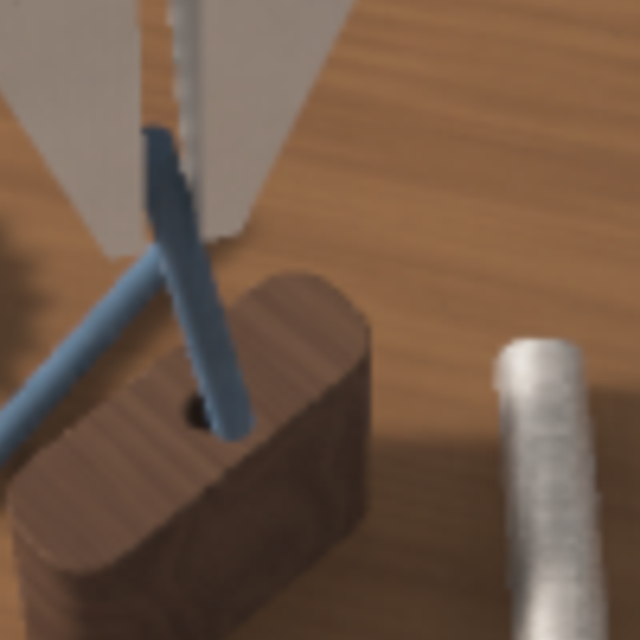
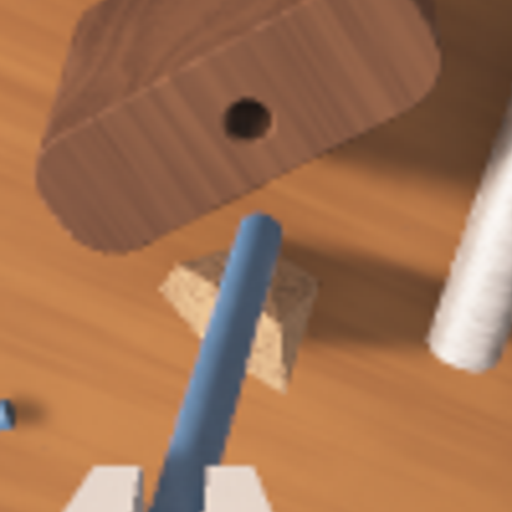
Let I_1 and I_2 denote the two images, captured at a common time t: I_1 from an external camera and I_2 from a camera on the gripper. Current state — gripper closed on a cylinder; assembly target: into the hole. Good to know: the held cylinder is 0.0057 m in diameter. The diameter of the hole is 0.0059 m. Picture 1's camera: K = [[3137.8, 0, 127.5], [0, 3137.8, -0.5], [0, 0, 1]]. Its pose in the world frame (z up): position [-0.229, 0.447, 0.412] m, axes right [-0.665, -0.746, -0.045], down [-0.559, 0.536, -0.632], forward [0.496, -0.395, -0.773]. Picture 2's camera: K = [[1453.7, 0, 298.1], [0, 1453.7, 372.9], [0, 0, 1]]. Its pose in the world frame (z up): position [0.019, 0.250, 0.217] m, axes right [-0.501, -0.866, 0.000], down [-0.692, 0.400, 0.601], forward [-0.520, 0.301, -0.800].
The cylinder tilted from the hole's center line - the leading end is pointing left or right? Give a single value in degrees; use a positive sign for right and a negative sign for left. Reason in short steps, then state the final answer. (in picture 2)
Leading end at (260, 232)
50 mm back along its center line: (185, 486)
If it were straight, that would be at (250, 489)
The difference has a component of 65.2 px left
At about 9.84 px/mm, that's 65.2 / 9.84 = 6.6 mm
Its rear end leans asin(6.6 / 50) = 8° that way, so its leading end points right
Answer: +8
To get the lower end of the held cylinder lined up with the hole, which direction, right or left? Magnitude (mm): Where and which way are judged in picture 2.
2.2 mm left
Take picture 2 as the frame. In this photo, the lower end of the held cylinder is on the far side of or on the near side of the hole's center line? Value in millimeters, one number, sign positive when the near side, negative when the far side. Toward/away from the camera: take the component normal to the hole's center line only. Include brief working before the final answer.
Picture 2: leading end at (260, 232), hole at (249, 122)
Picture 1: leading end at (233, 422), hole at (207, 410)
Let g be the gap along the axis, d the offset away from picture 2's camera, and s the offset to the right in picture 2
s ≈ 2.2 mm
In picture 2 it looks 13.8 mm out along the axis: 0.46 g + 0.89 d - 0.01 s = 13.8
In picture 1 it looks -1.7 mm out along the axis: 0.53 g - 0.84 d + 0.1 s = -1.7
Solving: g = 11.5 mm, d = 9.6 mm
Answer: -9.6
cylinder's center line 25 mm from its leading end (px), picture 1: (203, 323)
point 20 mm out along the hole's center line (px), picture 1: (203, 329)
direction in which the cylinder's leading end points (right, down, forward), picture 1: [0.17, 0.60, 0.78]
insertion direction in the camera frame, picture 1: [0.05, 0.63, 0.77]
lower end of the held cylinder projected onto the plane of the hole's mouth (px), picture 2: (262, 187)
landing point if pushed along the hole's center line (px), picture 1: (235, 467)
